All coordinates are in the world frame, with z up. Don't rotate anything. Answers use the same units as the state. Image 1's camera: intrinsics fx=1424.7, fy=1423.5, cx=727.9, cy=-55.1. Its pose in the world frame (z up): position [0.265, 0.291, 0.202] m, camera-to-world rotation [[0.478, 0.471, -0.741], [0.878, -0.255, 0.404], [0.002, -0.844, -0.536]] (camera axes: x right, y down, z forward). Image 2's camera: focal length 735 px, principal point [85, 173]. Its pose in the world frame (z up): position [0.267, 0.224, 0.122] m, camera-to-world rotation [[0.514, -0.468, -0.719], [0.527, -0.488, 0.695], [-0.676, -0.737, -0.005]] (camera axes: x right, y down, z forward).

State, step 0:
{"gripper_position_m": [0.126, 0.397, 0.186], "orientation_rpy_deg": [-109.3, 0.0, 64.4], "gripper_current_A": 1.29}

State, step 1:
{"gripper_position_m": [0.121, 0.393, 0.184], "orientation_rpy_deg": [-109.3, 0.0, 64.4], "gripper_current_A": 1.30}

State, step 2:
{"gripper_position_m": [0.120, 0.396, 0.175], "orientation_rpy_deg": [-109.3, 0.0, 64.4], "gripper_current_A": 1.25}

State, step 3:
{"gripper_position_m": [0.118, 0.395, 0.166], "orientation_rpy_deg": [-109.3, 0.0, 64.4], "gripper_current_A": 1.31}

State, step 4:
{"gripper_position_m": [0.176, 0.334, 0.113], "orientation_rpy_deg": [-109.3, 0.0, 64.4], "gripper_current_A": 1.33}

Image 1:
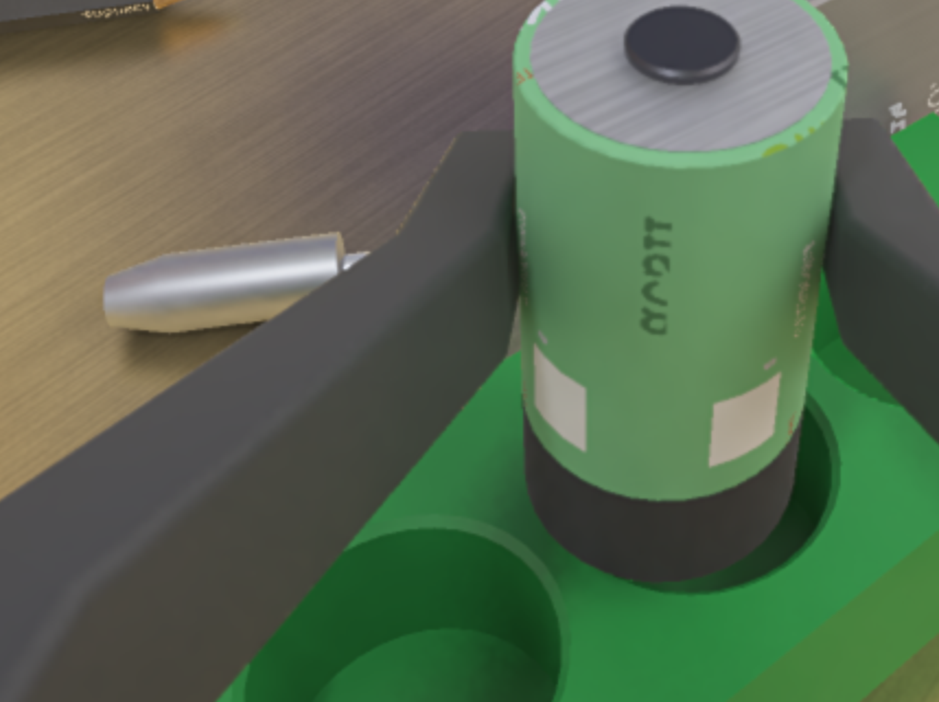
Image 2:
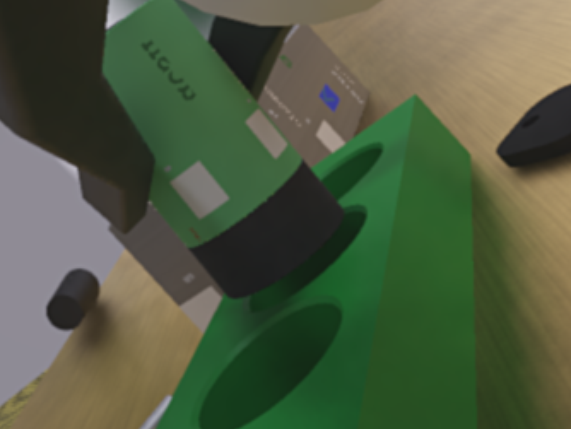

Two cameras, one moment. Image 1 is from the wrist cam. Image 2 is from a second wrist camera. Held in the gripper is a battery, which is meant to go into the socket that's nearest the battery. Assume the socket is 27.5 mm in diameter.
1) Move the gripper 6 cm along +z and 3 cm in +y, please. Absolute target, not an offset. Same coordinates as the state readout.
[0.176, 0.364, 0.173]

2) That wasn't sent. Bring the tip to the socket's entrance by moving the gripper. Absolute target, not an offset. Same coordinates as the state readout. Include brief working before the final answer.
Now at [0.176, 0.334, 0.113]
Move by [-0.001, 0.004, -0.004]
x: 0.176 - 0.001 = 0.175
y: 0.334 + 0.004 = 0.338
z: 0.113 - 0.004 = 0.109
Final answer: [0.175, 0.338, 0.109]

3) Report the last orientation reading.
[-109.3, 0.0, 64.4]

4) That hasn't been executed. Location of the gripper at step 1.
[0.121, 0.393, 0.184]
